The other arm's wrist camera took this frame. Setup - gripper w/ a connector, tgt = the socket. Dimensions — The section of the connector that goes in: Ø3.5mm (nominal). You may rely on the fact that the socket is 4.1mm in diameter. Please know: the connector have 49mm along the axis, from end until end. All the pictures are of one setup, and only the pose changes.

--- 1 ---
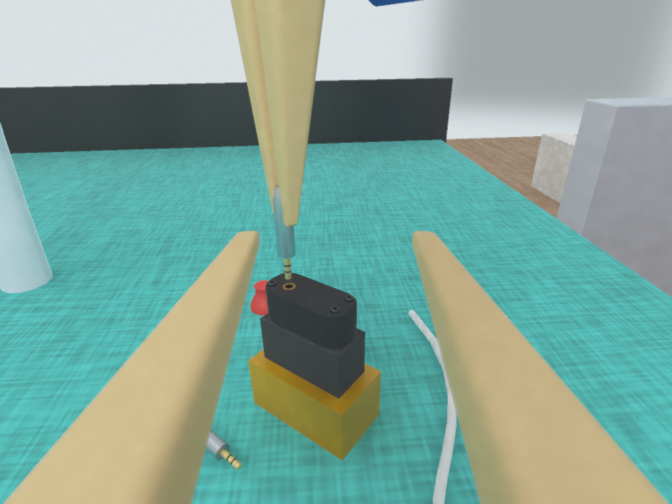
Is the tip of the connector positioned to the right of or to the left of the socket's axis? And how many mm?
Left, 0.1 mm
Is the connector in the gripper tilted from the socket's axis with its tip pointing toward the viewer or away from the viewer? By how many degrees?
0°
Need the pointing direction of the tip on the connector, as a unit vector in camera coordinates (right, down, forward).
[0.01, 0.89, 0.45]
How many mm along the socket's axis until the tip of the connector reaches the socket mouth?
4.7 mm

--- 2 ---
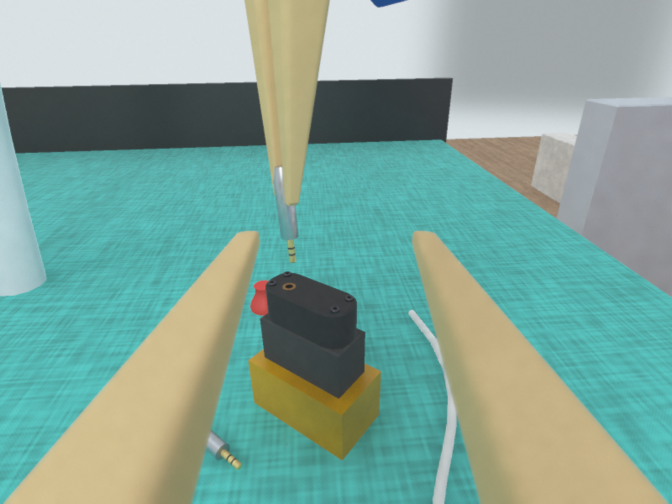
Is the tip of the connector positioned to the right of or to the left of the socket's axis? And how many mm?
Right, 2.9 mm
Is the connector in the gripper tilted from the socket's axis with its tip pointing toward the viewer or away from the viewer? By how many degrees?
Toward, 4°
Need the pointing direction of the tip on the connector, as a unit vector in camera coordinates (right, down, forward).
[0.07, 0.92, 0.39]
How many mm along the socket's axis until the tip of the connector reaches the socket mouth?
12.0 mm

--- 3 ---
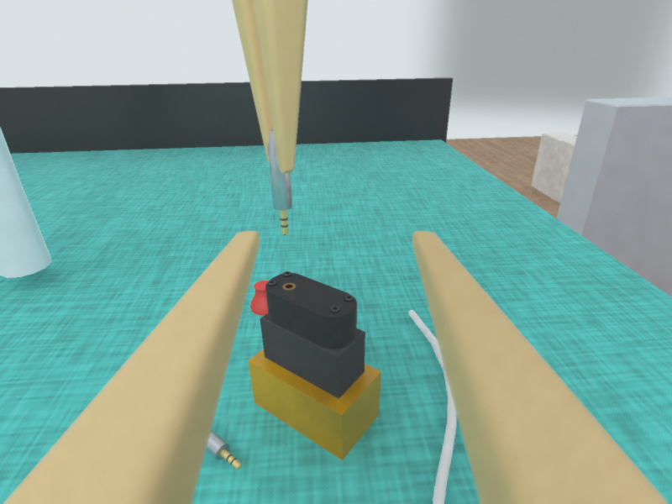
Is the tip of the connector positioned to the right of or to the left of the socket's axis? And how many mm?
0.0 mm
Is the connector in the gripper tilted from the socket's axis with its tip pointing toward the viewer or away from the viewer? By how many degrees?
0°
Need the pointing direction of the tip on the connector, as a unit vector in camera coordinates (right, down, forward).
[0.01, 0.89, 0.46]
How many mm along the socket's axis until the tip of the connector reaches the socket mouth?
29.9 mm

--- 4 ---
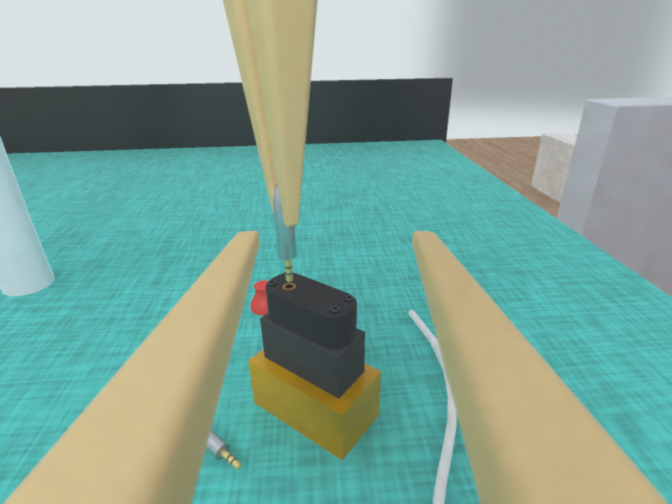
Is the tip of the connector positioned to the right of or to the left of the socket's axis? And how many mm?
Right, 0.5 mm
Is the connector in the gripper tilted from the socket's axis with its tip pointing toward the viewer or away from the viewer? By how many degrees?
Toward, 1°
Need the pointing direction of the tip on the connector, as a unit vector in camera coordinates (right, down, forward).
[0.02, 0.90, 0.44]
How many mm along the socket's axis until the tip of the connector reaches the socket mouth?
6.8 mm

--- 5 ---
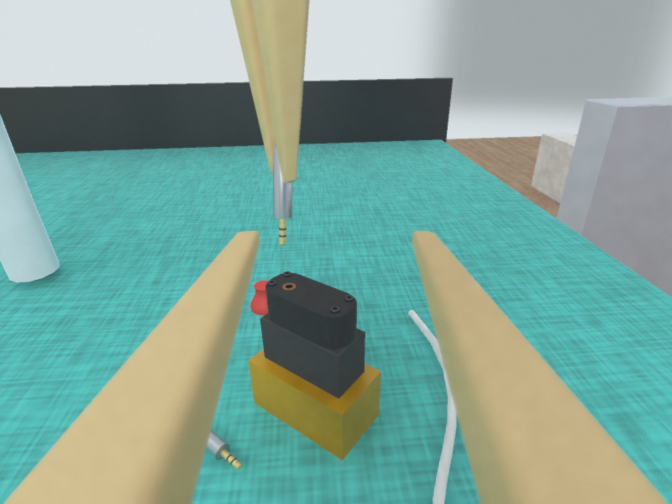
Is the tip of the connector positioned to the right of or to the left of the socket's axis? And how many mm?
Left, 1.6 mm
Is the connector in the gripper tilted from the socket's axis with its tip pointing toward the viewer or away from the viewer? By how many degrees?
Toward, 8°
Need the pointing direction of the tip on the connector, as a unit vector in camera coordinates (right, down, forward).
[-0.05, 0.95, 0.31]
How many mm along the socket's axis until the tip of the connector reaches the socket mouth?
24.6 mm

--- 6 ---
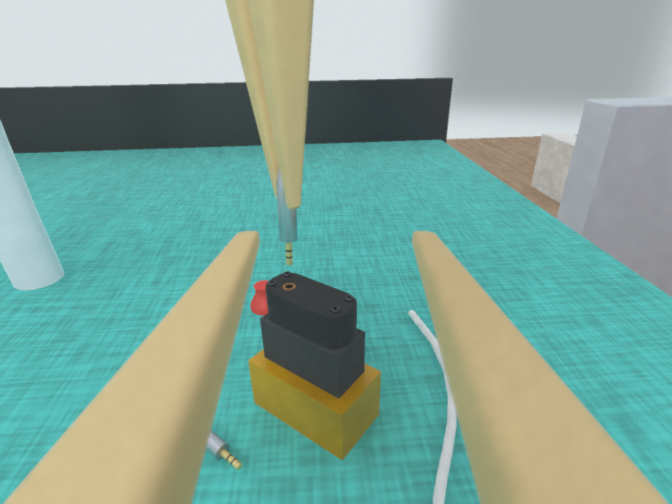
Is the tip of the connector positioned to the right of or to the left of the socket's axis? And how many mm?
Right, 1.0 mm
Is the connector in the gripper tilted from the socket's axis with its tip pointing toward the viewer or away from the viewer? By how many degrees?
Toward, 1°
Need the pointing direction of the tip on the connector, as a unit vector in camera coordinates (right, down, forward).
[-0.01, 0.90, 0.44]
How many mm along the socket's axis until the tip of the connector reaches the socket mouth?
13.0 mm

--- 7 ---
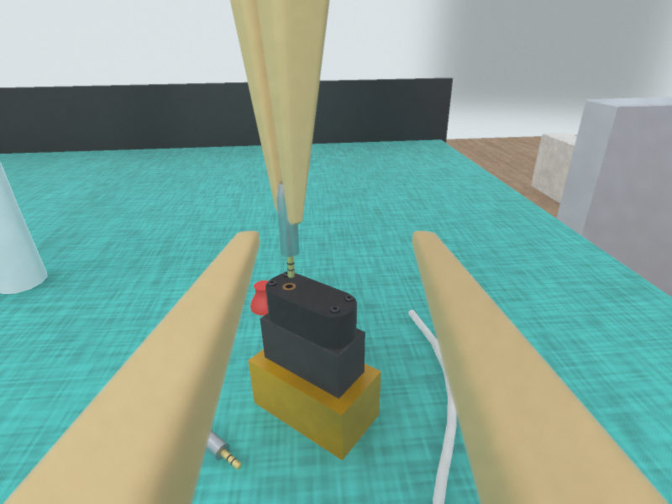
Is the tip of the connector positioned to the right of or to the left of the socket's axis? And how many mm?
Right, 1.5 mm
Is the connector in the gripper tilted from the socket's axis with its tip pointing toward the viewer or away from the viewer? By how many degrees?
Away, 2°
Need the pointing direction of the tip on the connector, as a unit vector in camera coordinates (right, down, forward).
[0.00, 0.87, 0.49]
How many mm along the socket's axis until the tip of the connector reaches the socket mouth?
8.3 mm

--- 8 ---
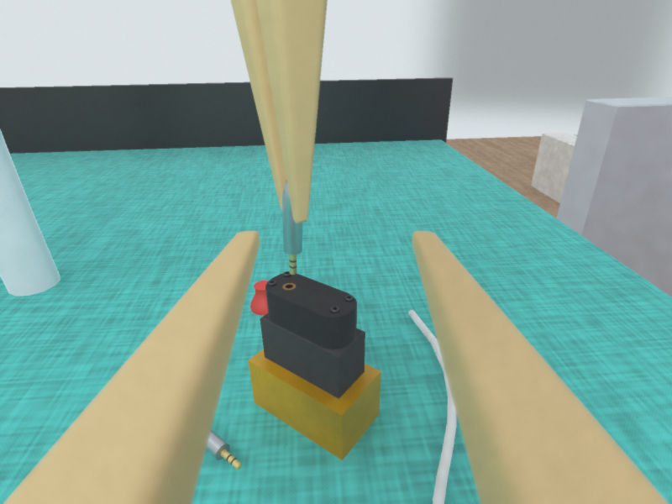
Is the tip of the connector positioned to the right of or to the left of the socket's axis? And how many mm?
Right, 2.5 mm
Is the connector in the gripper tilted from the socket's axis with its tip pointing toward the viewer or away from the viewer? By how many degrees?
Away, 6°
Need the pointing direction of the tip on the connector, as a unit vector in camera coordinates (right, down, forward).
[-0.05, 0.84, 0.54]
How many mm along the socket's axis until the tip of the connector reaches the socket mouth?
10.0 mm
